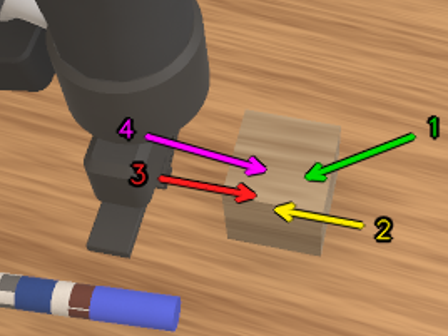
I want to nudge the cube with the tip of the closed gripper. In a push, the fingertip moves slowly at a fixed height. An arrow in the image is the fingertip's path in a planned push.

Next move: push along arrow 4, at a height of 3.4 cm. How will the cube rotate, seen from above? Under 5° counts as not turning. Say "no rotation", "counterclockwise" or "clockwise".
no rotation
